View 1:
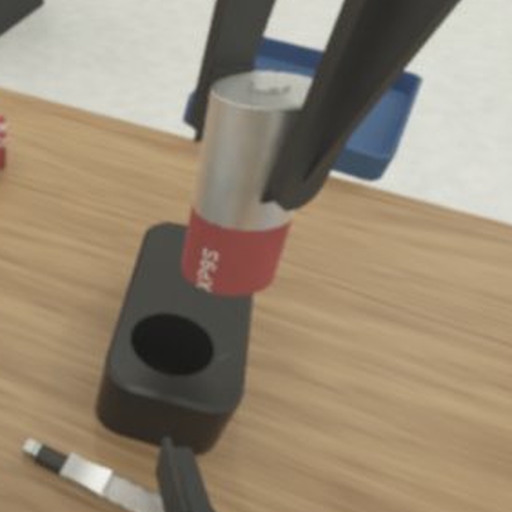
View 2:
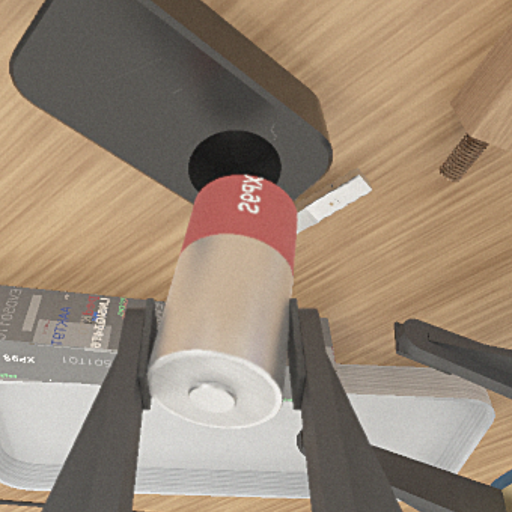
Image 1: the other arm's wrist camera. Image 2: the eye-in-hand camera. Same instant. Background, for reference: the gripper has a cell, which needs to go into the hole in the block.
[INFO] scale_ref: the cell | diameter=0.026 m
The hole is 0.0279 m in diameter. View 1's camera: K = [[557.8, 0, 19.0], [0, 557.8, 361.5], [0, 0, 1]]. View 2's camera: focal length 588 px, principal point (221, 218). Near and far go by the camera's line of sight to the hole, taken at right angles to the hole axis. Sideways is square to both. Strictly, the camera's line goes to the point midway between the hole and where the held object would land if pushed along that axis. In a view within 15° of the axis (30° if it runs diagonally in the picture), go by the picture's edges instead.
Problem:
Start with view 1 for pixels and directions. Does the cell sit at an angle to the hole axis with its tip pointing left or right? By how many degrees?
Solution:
7.5 degrees right

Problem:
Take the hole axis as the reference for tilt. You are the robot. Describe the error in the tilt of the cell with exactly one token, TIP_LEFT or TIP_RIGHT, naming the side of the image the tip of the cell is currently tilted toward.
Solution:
TIP_RIGHT

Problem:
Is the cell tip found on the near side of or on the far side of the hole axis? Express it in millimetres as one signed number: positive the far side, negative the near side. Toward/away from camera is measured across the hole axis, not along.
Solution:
5.1

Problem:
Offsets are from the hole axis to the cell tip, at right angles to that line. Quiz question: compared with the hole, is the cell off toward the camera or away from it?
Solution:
Away from it

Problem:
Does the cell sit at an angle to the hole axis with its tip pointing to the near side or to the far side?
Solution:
Near side

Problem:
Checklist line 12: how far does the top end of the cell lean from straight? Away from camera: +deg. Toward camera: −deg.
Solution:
4.7°
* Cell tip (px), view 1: (226, 269)
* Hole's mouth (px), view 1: (172, 343)
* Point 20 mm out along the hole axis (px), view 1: (187, 300)
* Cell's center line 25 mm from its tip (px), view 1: (246, 189)
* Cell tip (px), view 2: (245, 215)
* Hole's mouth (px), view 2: (234, 169)
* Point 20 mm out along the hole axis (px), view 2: (236, 213)
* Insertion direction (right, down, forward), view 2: [0.00, -0.65, 0.76]
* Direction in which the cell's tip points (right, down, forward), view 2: [0.15, -0.67, 0.73]
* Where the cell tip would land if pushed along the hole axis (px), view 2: (241, 145)
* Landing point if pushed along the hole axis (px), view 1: (197, 340)
